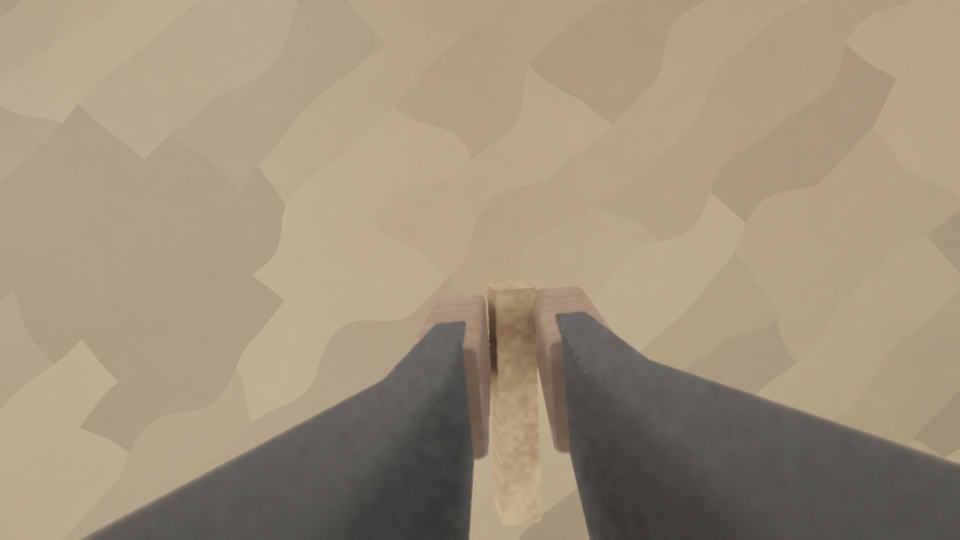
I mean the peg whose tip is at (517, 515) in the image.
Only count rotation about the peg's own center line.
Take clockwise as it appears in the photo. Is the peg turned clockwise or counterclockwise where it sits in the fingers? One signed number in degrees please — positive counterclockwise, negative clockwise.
12
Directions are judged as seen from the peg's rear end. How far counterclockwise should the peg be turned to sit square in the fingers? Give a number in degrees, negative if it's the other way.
-12
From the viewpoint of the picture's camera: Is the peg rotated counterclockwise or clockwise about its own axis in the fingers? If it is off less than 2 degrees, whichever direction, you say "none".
Counterclockwise
